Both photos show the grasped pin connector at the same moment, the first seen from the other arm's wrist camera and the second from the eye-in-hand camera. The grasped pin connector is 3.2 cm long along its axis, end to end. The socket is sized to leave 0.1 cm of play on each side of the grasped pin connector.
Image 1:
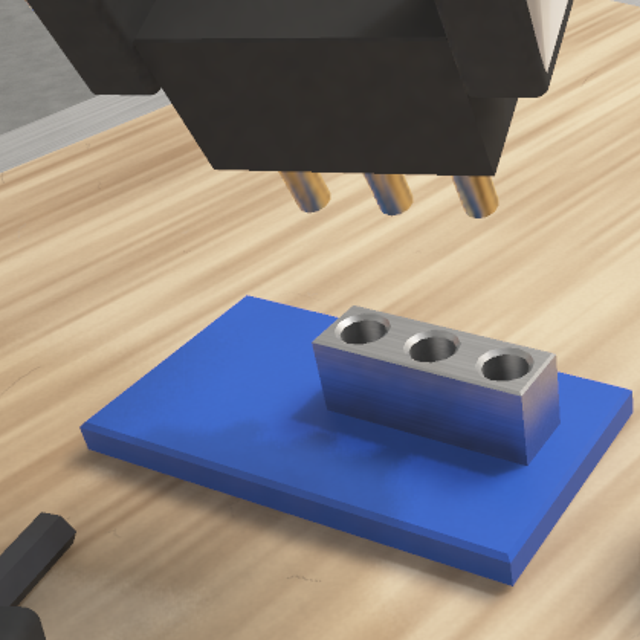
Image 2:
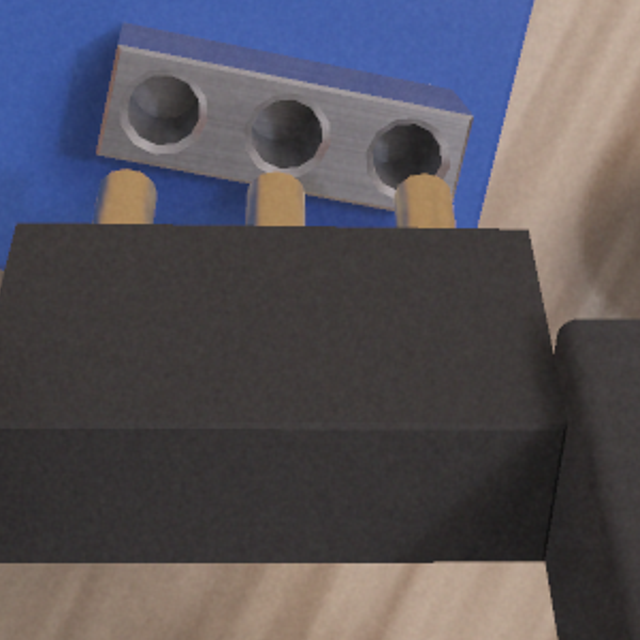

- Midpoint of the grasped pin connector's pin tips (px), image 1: (396, 202)
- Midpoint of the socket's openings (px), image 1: (432, 345)
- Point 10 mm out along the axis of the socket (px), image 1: (423, 286)
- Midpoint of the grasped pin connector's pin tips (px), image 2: (276, 195)
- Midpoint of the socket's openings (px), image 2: (287, 136)
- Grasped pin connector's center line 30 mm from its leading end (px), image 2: (270, 473)
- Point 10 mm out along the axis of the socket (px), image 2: (294, 162)
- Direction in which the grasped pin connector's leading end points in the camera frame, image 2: [-0.05, -0.56, 0.83]
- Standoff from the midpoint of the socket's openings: 22 mm
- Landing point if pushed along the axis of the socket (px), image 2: (263, 130)
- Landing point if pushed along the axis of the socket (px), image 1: (418, 342)
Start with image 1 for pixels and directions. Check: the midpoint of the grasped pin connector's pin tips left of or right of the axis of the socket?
Left
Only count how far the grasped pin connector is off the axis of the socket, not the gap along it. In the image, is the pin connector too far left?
Yes
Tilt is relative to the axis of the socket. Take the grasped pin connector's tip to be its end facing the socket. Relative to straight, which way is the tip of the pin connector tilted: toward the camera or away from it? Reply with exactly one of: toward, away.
away
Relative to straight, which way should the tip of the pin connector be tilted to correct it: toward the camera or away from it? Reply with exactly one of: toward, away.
toward
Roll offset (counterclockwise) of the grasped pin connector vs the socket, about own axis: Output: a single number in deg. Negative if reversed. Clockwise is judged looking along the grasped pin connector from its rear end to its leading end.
12
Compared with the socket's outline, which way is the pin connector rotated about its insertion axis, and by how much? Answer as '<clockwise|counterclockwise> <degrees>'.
counterclockwise 12
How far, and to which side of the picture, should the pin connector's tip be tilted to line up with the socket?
12° to the left
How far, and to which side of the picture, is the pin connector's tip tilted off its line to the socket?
12° to the right
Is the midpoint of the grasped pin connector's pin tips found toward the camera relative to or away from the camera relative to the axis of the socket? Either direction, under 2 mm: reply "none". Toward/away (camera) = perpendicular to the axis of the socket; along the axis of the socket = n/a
none
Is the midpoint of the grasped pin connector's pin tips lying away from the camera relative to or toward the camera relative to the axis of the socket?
Away
